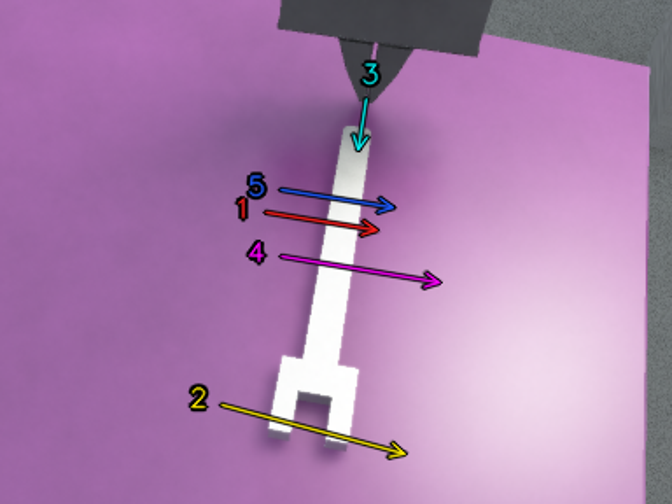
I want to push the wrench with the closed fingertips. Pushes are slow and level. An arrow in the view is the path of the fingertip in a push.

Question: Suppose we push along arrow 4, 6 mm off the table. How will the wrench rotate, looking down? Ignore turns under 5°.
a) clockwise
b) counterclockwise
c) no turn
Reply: a

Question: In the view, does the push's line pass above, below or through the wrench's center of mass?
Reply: Above it

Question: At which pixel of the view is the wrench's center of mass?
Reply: (333, 280)

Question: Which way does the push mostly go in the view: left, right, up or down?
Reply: right
